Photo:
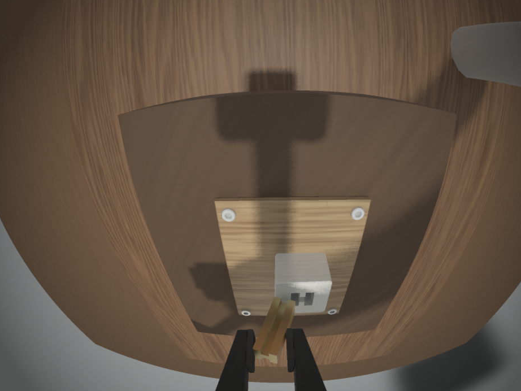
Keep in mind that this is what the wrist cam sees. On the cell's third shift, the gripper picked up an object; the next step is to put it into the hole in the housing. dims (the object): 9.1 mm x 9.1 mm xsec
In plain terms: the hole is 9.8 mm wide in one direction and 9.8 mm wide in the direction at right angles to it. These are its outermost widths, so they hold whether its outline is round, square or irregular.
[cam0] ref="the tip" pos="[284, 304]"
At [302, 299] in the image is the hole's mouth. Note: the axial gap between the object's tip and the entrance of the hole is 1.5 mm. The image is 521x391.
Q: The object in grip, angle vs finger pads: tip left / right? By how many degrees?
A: right, 19°
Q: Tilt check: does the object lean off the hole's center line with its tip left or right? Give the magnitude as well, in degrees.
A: right, 17°
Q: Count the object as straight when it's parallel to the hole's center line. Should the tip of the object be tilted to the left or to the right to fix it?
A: The tip should be tilted to the left.
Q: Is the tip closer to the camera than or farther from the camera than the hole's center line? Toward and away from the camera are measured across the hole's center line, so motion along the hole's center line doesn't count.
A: farther
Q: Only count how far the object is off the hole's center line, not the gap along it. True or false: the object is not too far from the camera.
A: False
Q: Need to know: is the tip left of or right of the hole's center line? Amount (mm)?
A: left, 7.5 mm
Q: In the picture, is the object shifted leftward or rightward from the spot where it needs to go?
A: It's shifted leftward.
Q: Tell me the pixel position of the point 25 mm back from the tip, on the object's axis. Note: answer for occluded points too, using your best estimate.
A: [265, 355]
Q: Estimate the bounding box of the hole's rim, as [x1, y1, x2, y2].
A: [290, 292, 314, 305]
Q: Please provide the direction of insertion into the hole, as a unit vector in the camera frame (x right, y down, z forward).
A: [0.04, -0.49, 0.87]
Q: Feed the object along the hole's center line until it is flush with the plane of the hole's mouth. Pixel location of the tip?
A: [284, 302]
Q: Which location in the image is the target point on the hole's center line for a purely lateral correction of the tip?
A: [302, 302]
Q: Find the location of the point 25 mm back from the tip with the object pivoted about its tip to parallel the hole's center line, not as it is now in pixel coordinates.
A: [285, 358]
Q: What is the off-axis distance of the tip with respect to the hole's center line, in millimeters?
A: 7.6 mm
